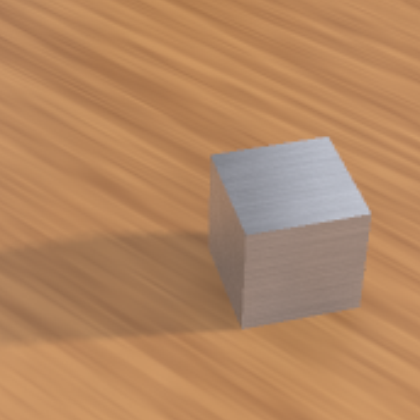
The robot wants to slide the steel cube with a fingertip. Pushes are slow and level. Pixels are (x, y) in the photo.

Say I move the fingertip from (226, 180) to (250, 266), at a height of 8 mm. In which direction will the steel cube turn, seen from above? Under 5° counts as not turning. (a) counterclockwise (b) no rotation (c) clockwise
a
